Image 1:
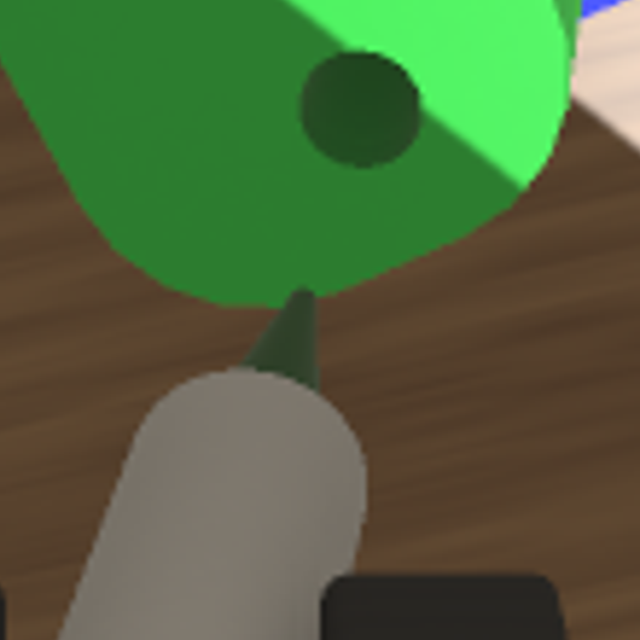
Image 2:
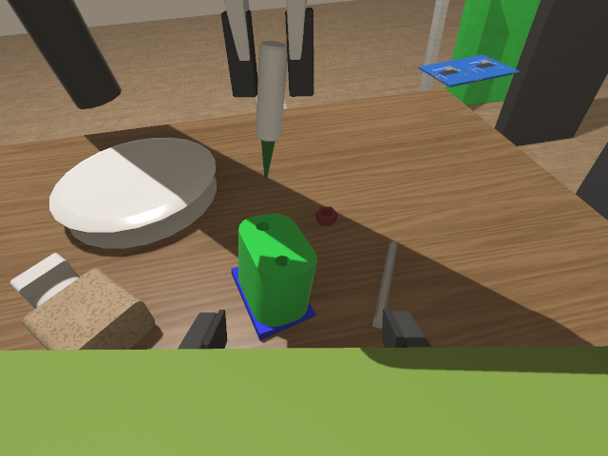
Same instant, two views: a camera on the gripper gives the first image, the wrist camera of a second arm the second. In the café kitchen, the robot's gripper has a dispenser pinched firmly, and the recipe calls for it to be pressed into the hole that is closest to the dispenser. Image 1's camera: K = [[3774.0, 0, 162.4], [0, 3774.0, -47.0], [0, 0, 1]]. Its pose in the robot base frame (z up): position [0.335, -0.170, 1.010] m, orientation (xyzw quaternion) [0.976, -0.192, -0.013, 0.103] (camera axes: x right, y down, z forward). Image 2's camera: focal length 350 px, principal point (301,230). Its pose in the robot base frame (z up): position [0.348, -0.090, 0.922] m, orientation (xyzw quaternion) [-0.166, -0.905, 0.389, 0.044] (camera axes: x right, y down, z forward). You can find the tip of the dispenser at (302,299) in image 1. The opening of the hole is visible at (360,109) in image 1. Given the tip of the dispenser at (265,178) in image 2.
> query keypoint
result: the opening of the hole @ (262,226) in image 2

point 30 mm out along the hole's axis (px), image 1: (301,302)
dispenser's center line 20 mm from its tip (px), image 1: (253,463)
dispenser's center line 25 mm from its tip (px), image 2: (268,128)
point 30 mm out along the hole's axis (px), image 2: (265,177)
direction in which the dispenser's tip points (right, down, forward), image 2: [-0.12, 0.77, 0.63]
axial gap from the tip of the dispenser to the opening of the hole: 29 mm
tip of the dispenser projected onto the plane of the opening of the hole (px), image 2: (262,226)
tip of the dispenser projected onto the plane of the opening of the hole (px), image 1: (360,112)

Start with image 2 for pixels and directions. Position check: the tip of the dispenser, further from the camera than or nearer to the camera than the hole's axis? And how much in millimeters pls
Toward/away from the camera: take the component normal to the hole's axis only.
0 mm

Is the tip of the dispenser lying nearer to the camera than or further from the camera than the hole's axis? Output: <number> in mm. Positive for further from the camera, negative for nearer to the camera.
0

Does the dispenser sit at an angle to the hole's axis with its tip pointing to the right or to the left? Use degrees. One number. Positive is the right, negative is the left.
0
